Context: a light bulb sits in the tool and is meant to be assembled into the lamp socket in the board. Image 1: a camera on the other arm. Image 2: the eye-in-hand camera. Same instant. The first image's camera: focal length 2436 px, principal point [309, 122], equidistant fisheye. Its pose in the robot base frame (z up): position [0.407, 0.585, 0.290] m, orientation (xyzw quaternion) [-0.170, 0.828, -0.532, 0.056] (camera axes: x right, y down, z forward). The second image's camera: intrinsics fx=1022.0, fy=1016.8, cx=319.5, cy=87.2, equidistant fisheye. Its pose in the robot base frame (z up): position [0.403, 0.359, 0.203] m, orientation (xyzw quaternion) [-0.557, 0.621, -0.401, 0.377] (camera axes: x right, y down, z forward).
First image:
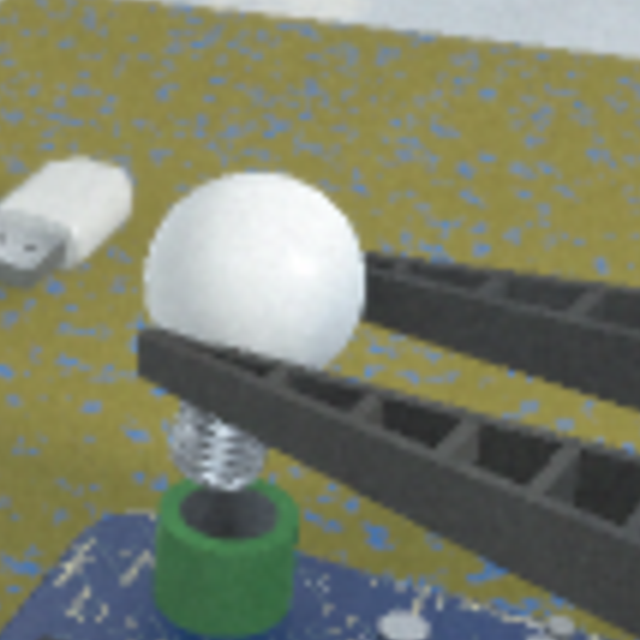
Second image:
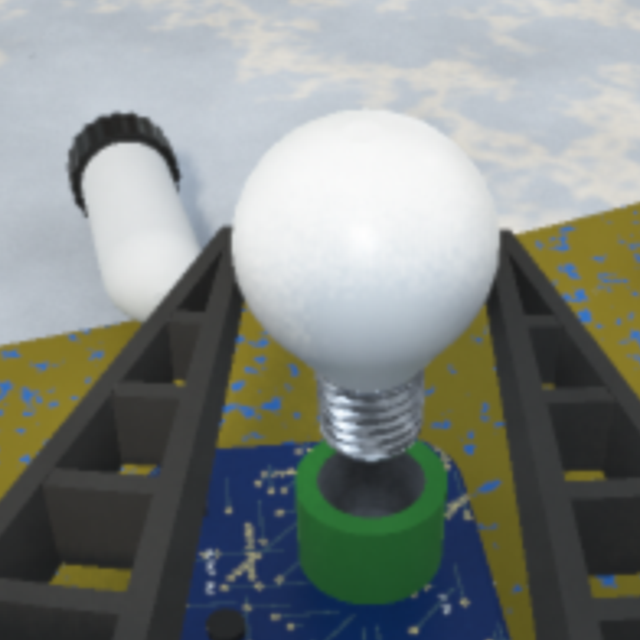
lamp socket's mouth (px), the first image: [229, 512]
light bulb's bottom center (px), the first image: [216, 461]
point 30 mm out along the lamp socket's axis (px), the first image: [247, 304]
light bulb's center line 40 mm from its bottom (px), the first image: [274, 191]
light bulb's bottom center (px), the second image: [371, 424]
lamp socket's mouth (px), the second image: [371, 479]
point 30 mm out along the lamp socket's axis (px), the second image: [373, 268]
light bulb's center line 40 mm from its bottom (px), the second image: [361, 132]
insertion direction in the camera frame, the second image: [0.02, 0.92, 0.39]
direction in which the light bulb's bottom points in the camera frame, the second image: [0.05, 0.86, 0.51]
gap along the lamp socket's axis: 7 mm
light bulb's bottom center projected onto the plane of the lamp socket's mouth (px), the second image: [371, 465]
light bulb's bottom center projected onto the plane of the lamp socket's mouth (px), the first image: [212, 505]
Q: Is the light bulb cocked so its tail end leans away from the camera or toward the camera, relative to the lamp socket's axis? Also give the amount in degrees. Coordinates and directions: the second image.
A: toward, 7°
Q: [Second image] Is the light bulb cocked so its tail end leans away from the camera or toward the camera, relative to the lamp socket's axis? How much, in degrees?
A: toward, 7°
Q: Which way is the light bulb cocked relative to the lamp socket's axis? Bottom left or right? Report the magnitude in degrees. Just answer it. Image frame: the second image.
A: right, 1°
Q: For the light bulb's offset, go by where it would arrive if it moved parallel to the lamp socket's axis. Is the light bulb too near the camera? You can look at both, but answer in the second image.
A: No
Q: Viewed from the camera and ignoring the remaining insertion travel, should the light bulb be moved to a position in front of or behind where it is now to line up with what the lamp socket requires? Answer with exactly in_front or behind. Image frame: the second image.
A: in_front
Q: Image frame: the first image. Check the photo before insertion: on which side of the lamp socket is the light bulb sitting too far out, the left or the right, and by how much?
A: The left, 2 mm
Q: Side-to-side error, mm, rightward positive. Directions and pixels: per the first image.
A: -2 mm
